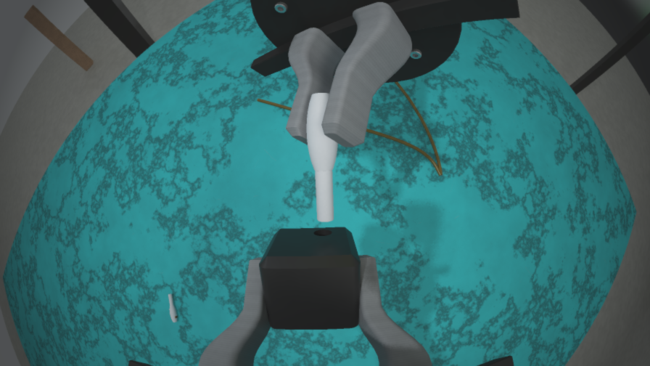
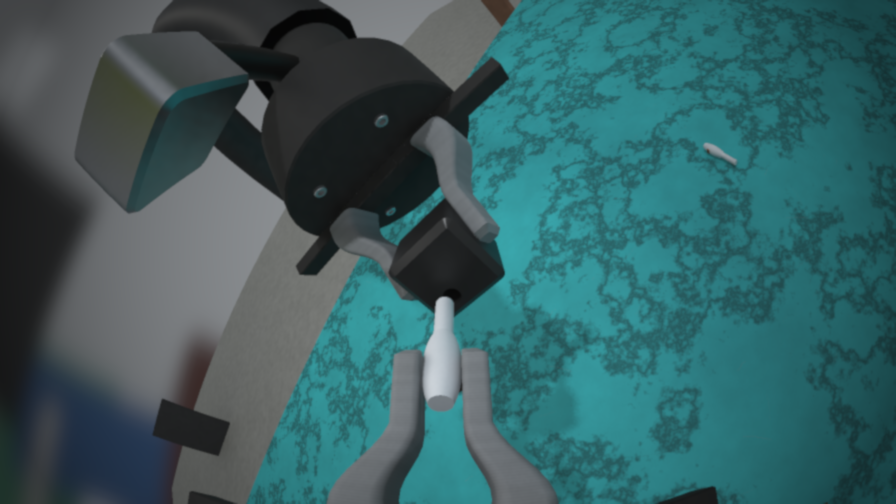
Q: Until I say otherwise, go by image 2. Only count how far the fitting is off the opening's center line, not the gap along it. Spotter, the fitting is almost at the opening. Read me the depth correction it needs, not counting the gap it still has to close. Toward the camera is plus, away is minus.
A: -1 mm

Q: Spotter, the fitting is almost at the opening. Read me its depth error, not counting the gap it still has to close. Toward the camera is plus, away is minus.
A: +1 mm

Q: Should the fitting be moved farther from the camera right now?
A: Yes

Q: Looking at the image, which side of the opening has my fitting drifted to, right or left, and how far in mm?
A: Left, 2 mm

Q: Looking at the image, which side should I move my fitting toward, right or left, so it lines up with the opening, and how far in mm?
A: Right, 2 mm
